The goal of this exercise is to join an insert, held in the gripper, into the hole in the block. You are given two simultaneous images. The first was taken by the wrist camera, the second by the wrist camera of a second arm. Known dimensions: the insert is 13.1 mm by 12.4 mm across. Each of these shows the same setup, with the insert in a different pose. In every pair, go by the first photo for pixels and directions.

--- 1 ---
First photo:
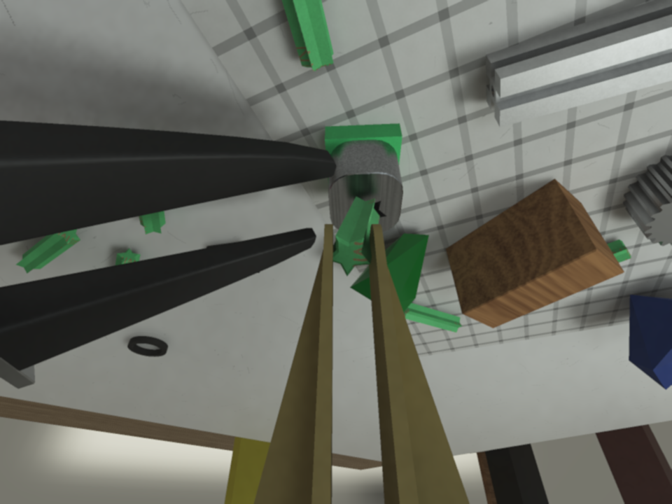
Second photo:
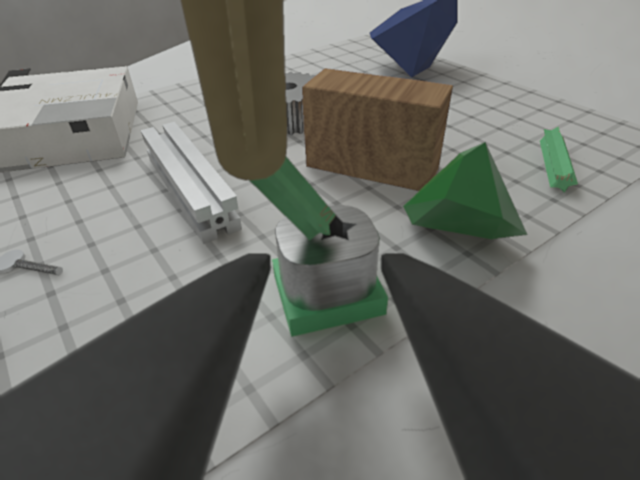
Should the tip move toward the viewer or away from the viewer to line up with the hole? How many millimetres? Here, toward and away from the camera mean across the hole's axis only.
6 mm away

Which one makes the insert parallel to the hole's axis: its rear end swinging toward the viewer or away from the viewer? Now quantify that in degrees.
31 degrees away

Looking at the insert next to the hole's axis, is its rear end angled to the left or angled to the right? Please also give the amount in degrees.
6 degrees left

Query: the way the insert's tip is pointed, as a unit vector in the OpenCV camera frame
[0.16, -0.36, 0.92]

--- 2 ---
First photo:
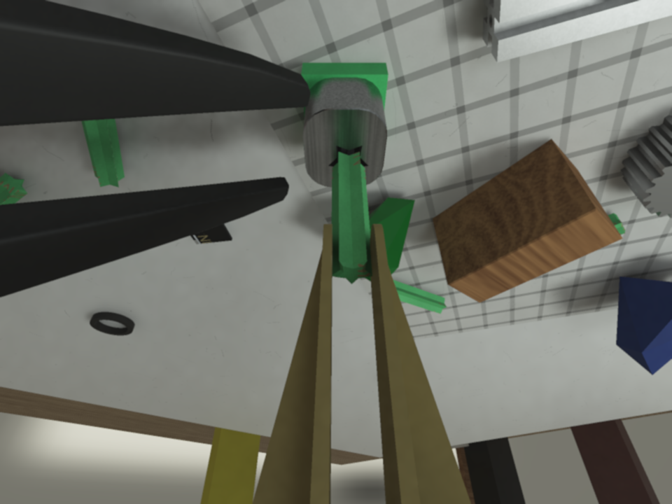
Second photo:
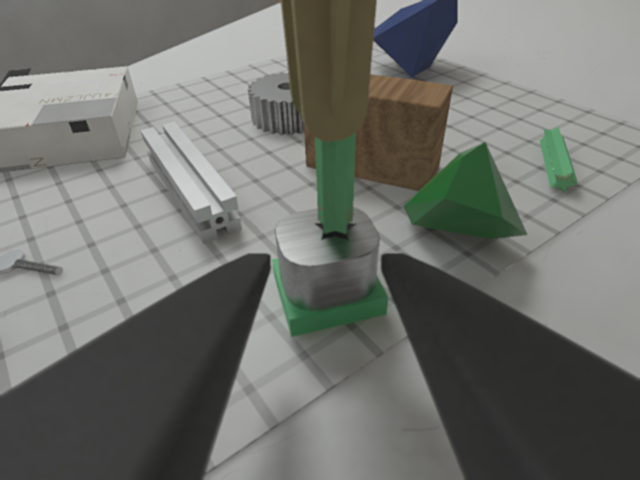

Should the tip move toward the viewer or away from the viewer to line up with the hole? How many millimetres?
0 mm

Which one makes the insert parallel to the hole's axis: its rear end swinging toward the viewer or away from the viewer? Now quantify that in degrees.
0 degrees

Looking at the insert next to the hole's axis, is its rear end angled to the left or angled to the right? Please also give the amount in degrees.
0 degrees

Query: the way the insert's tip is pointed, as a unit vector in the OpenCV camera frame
[0.00, -0.78, 0.62]

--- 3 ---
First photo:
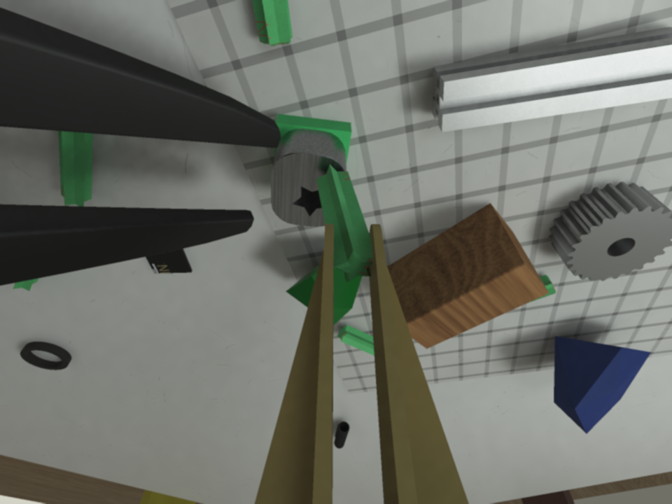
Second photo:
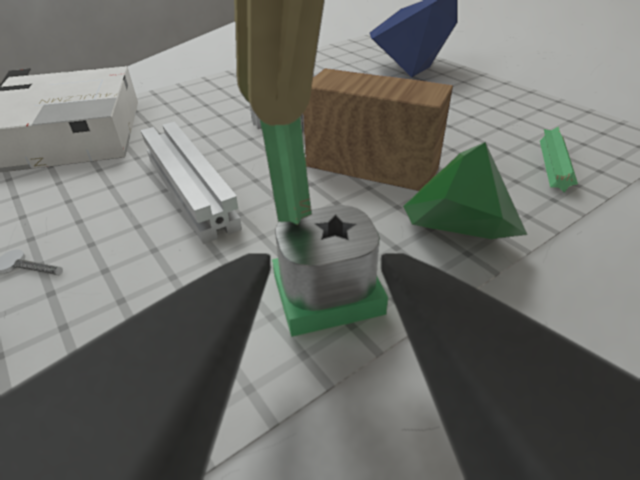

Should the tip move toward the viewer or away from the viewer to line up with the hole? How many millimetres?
13 mm away

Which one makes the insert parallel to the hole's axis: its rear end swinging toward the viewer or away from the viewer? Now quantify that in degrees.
2 degrees away

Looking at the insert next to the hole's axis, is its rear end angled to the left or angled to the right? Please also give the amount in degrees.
7 degrees right

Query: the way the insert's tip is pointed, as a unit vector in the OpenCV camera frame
[-0.14, -0.65, 0.75]

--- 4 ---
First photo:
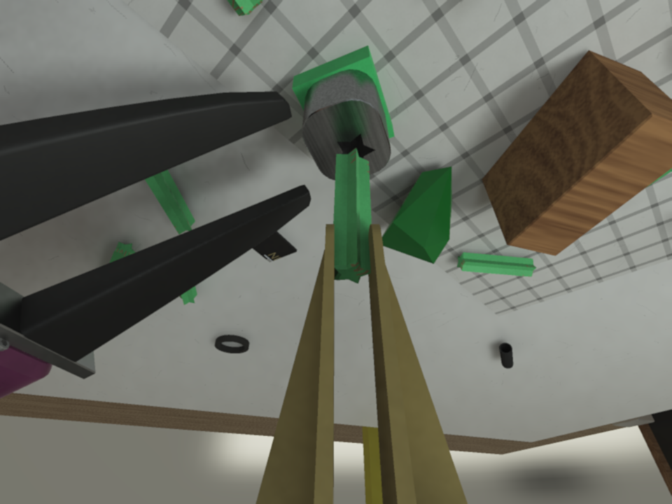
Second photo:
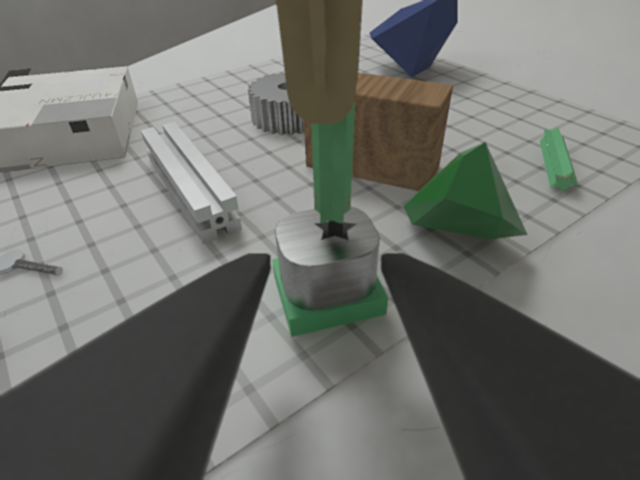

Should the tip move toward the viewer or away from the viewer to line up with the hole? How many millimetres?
1 mm away

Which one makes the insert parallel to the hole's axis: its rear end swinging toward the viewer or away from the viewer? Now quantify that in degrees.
1 degree toward

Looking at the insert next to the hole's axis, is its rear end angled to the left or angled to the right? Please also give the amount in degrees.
2 degrees left

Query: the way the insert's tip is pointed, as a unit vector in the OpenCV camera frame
[0.03, -0.80, 0.61]

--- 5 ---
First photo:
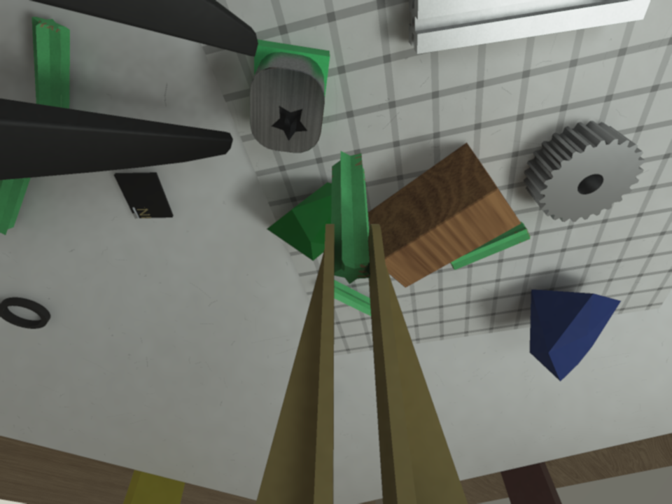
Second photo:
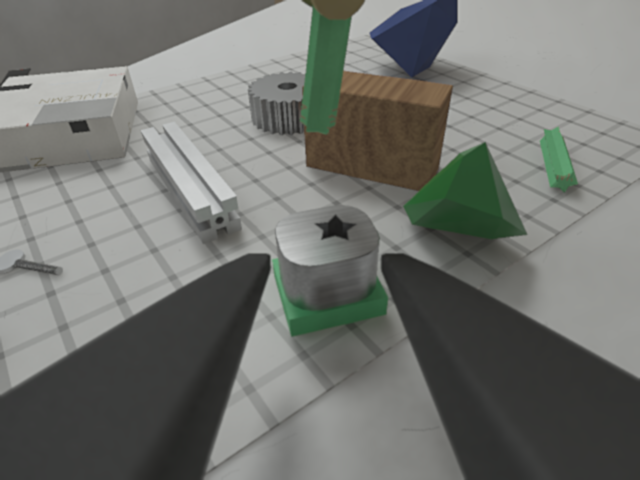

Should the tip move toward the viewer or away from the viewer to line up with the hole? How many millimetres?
3 mm toward

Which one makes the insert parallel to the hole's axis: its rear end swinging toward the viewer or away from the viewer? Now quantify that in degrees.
9 degrees toward

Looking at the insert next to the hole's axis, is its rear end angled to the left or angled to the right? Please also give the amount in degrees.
1 degree left

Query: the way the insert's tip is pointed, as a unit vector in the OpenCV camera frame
[0.00, -0.78, 0.62]
